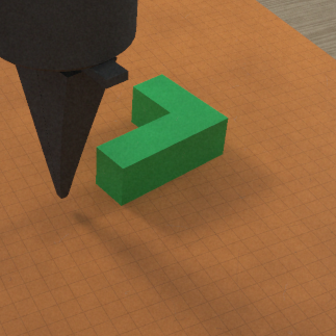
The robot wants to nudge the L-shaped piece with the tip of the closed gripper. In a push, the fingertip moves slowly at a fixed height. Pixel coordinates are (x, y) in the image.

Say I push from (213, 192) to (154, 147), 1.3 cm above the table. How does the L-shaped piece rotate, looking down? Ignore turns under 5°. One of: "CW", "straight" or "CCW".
CW
